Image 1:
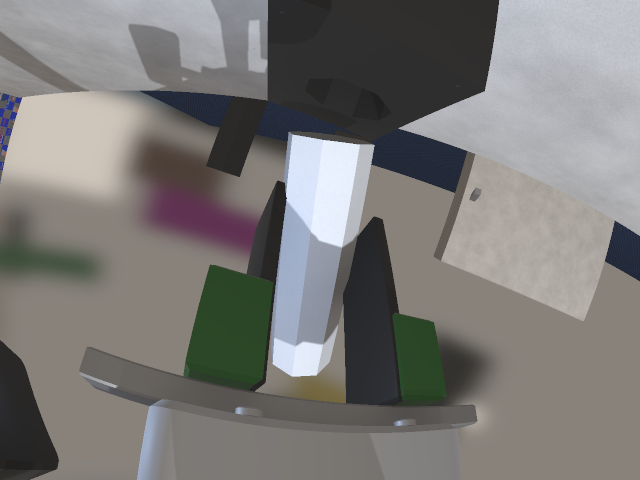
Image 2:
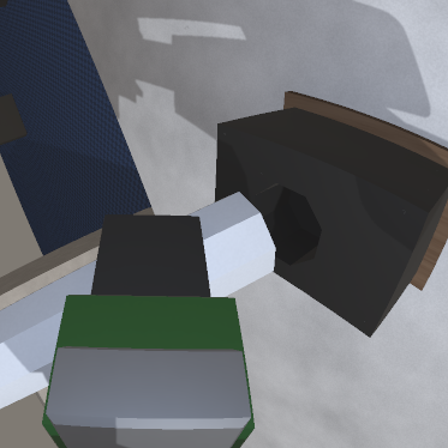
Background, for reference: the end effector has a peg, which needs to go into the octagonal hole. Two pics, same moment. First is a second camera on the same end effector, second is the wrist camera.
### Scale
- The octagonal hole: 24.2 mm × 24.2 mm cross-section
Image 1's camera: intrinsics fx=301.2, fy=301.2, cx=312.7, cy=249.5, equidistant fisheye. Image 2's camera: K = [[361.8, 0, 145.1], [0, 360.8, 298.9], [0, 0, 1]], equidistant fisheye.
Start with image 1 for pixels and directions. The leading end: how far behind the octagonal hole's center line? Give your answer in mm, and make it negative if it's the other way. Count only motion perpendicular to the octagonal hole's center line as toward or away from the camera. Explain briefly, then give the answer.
Image 1: leading end at (330, 137), octagonal hole at (347, 100)
Image 2: leading end at (250, 232), octagonal hole at (284, 225)
Let g be the gap along the axis, d the offset away from image 1's camera, and s the offset to the right in image 1
s ≈ -0.7 mm
In image 1 it looks 11.8 mm out along the axis: 0.93 g + 0.37 d = 11.8
In image 2 it looks -3.4 mm across the axis (down is positive): -0.69 d + 0.73 s = -3.4
Solving: g = 11.0 mm, d = 4.2 mm
=> 4.2
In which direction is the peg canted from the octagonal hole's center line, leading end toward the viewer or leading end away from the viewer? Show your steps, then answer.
If it were straight, the peg would be seen about 76° from end-on
It's seen about 94° from end-on
Its rear end leans 94 - 76 = 18° away from the viewer, so its leading end points toward the viewer
=> Toward
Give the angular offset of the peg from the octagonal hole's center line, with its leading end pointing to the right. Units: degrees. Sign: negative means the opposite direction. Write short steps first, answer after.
Leading end at (330, 137)
50 mm back along its center line: (310, 284)
If it were straight, that would be at (274, 297)
The difference has a component of 31.1 px to the right
At about 3.08 px/mm, that's 31.1 / 3.08 = 10.1 mm
Its rear end leans asin(10.1 / 50) = 12° that way, so its leading end points to the left
=> -12
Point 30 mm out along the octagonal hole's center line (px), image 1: (311, 198)
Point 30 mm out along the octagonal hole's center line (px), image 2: (214, 267)
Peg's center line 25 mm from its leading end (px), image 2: (172, 271)
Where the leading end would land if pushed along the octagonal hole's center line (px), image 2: (273, 219)
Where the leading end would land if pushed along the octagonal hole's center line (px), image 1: (343, 104)
